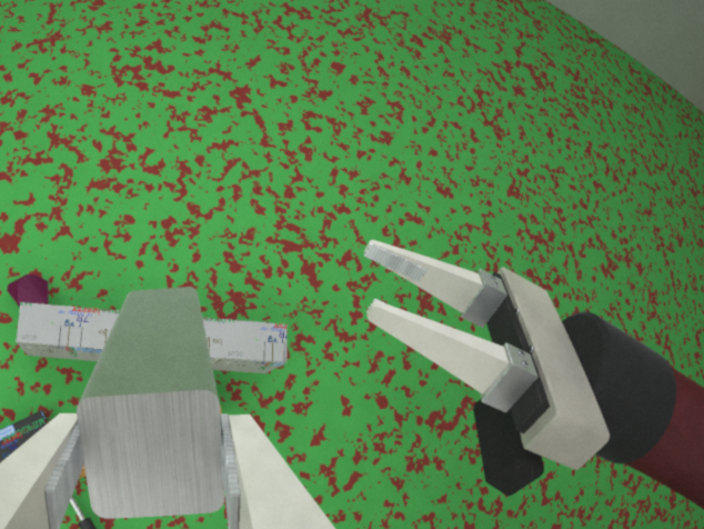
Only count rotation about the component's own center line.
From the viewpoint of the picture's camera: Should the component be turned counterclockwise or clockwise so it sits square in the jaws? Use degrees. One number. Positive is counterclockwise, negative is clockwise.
-4
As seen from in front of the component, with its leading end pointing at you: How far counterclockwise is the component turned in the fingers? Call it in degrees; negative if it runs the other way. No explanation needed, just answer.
-4
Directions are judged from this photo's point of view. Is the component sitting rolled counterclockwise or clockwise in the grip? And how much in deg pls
Counterclockwise, 4 degrees
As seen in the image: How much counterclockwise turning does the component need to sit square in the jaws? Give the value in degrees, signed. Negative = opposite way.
-4
